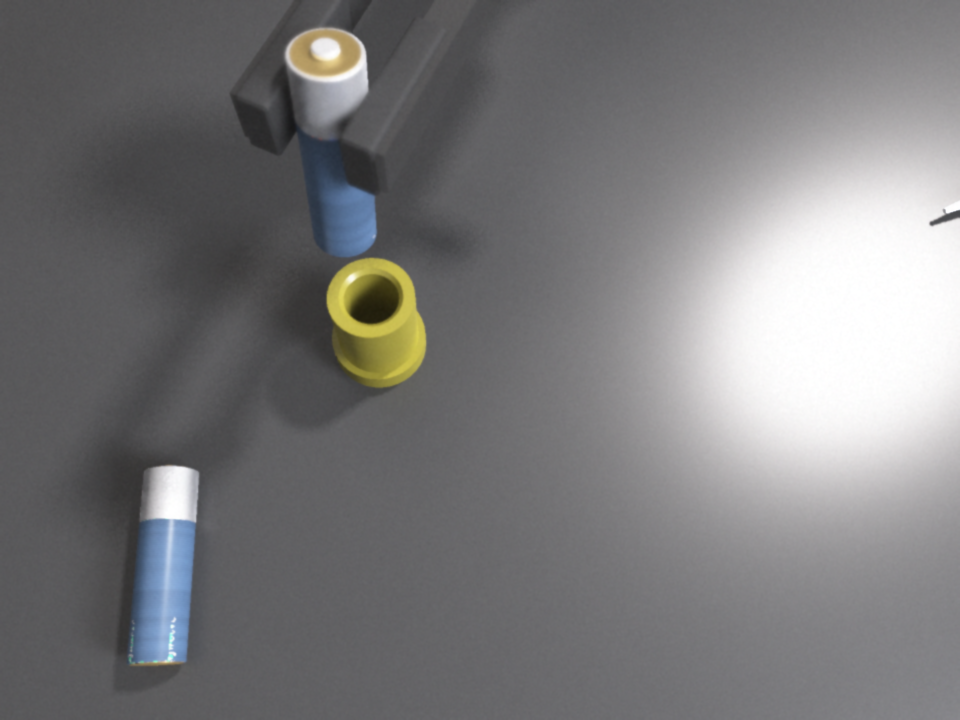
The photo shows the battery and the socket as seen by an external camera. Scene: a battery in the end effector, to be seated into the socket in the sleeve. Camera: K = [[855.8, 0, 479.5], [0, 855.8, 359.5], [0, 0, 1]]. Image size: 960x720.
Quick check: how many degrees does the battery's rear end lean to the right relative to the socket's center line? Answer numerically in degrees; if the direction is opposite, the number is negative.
4
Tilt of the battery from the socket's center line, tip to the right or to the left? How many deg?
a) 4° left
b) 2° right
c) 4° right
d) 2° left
a
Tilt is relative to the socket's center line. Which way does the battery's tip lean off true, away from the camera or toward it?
Toward
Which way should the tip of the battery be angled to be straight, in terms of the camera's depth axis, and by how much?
Away from the camera, 10°
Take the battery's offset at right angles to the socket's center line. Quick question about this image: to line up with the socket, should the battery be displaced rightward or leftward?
It should be displaced rightward.
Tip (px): (345, 233)
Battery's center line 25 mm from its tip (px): (336, 154)
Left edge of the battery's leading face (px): (313, 238)
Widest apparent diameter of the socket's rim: 56 px
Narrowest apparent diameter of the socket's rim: 50 px
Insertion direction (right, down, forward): [-0.03, 0.37, 0.93]
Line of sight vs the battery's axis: 40°
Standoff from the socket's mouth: 34.2 mm
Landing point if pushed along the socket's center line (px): (359, 298)
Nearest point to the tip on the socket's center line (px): (358, 232)
